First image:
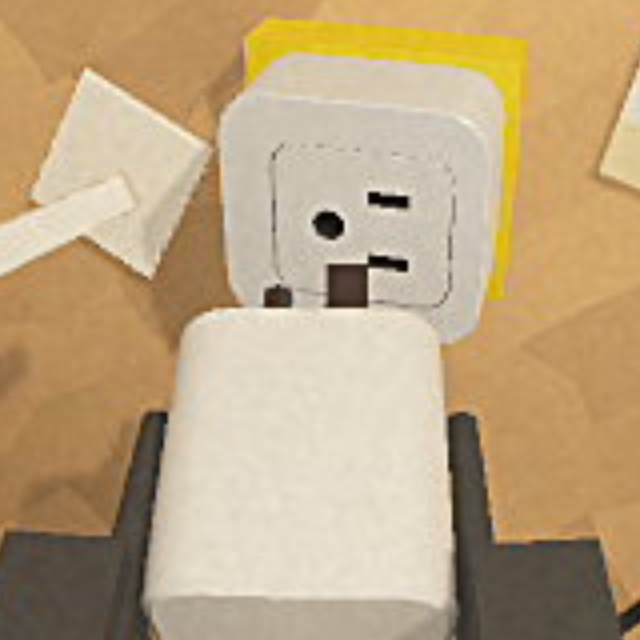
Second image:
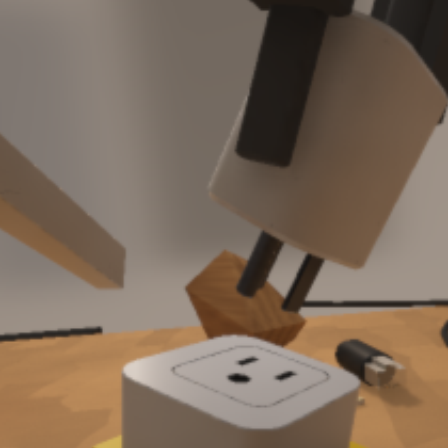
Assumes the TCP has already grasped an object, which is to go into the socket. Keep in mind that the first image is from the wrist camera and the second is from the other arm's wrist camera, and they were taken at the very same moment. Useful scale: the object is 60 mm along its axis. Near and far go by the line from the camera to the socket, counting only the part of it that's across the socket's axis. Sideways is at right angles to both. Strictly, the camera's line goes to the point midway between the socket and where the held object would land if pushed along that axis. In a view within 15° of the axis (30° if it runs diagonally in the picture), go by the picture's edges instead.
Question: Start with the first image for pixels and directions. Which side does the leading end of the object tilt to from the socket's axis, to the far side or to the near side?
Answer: near side

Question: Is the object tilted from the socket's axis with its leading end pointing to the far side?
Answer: no

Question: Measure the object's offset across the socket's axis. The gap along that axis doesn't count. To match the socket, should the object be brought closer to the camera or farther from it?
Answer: Closer

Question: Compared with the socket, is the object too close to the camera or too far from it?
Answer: Too far
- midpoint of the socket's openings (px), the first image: [360, 229]
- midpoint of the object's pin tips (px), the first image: [315, 293]
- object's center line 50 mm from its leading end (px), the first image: [303, 573]
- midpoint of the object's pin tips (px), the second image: [258, 297]
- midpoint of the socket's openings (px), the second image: [253, 372]
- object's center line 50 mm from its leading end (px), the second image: [354, 94]
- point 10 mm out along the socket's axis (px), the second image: [257, 336]
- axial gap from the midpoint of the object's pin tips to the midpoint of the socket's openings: 20.6 mm
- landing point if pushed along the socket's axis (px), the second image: [250, 375]
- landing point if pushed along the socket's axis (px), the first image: [348, 231]

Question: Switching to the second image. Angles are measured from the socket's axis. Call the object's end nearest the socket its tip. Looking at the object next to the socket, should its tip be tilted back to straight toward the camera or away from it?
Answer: Its tip should be tilted back away from the camera.
